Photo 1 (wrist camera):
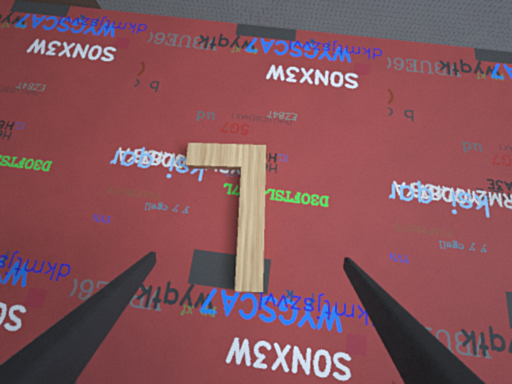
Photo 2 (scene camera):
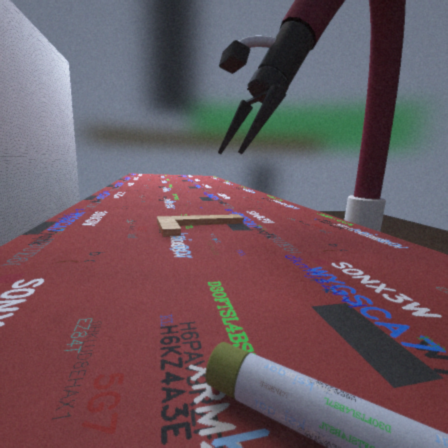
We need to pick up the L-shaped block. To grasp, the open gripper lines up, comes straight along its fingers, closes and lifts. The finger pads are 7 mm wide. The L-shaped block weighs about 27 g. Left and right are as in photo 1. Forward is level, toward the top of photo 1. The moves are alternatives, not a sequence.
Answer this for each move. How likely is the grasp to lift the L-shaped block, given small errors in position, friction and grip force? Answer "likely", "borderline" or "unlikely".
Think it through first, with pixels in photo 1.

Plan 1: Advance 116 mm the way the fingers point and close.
Open fingertips: (206, 193) and (302, 196)
Their height above the table: 9 mm
Way in: clear.
The fingers overlap it by 3 mm from their tips.
Width at the pads: 23 mm
Once gripped, the pads press on it head-on.
Weight: about 27 g
Center of mass: (241, 196)
The pads can hold that.
Answer: likely

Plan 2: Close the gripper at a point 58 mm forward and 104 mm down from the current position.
Open fingertips: (205, 194) and (299, 196)
Their height above the table: 6 mm
Way in: clear.
The fingers overlap it by 7 mm from their tips.
Width at the pads: 23 mm
Once gripped, the pads press on it head-on.
Weight: about 27 g
Center of mass: (241, 196)
The pads can hold that.
Answer: likely

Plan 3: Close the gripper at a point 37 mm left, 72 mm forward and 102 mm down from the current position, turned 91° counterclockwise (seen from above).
Open fingertips: (211, 228) and (217, 138)
Their height above the table: 7 mm
Way in: clear.
The fingers overlap it by 5 mm from their tips.
Width at the pads: 23 mm
Once gripped, the pads press on it about 5° from head-on.
Weight: about 27 g
Center of mass: (241, 196)
The pads can hold that.
Answer: likely

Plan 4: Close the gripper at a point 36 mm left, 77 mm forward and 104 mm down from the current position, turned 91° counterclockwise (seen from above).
Open fingertips: (212, 222) and (217, 134)
Their height above the table: 6 mm
Way in: clear.
The fingers overlap it by 7 mm from their tips.
Width at the pads: 23 mm
Once gripped, the pads press on it head-on.
Weight: about 27 g
Center of mass: (241, 196)
The pads can hold that.
Answer: likely

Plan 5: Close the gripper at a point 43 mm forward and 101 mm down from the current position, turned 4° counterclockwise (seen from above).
Open fingertips: (203, 212) and (300, 208)
Their height above the table: 9 mm
Way in: clear.
The fingers overlap it by 3 mm from their tips.
Width at the pads: 23 mm
Once gripped, the pads press on it head-on.
Weight: about 27 g
Center of mass: (241, 196)
The pads can hold that.
Answer: likely

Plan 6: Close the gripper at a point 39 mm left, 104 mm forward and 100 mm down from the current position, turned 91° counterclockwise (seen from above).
Open fingertips: (210, 193) and (215, 109)
Their height above the table: 10 mm
Way in: clear.
The fingers overlap it by 3 mm from their tips.
Width at the pads: 23 mm
Once gripped, the pads press on it about 5° from head-on.
Weight: about 27 g
Center of mass: (241, 196)
The pads can hold that.
Answer: likely
